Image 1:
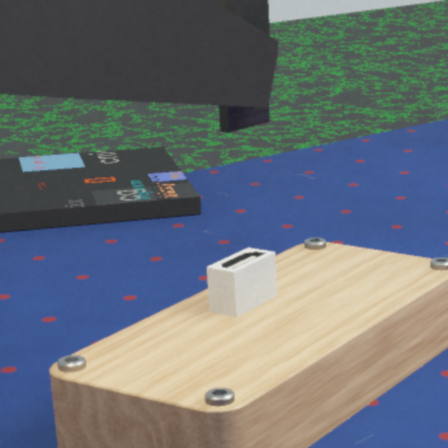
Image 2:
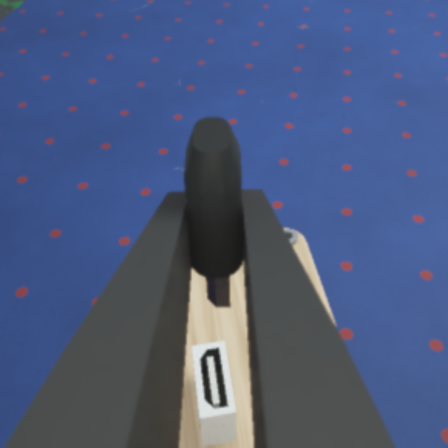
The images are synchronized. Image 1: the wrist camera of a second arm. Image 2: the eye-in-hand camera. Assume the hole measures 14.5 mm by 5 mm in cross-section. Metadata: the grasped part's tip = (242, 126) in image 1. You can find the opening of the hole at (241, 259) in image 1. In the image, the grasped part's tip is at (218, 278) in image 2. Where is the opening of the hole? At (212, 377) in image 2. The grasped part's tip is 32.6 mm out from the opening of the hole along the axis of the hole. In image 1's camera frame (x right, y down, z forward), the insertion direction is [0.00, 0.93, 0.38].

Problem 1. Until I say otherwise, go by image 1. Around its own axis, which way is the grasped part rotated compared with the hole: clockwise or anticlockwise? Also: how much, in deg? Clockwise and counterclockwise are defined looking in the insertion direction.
Clockwise, 8 degrees
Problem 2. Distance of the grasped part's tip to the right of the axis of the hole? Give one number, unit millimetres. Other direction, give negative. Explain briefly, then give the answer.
Tip at (242, 126), hole at (241, 259)
Gap along the axis ≈ 32.6 mm
Pushed straight in, it lands at (249, 261)
Its miss has a component of 7.6 px to the right
Scale that way ≈ 4.19 px/mm
Offset = 7.6 / 4.19 = 1.8 mm
So: 1.8
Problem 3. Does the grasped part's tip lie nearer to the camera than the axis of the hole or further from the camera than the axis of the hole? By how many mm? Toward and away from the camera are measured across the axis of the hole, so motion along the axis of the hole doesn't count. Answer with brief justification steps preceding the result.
Image 1: tip at (242, 126), hole at (241, 259)
Image 2: tip at (218, 278), hole at (212, 377)
Let g be the gap along the axis, d the offset away from image 1's camera, and s the offset to the right in image 1
s ≈ 1.8 mm
In image 1 it looks 30.6 mm out along the axis: 0.95 g + 0.3 d = 30.6
In image 2 it looks 2.4 mm across the axis (right is positive): -0.63 d + 0.77 s = 2.4
Solving: g = 32.7 mm, d = -1.6 mm
So: Nearer, 1.6 mm
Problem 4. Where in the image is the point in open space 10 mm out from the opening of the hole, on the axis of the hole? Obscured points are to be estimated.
(239, 219)
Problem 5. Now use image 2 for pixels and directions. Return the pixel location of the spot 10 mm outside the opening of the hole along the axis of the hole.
(211, 350)
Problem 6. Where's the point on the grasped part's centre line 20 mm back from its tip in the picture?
(214, 203)
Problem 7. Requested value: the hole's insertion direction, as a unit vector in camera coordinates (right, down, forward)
[0.02, 0.86, 0.52]
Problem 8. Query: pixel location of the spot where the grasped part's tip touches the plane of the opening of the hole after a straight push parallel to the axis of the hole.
(223, 376)
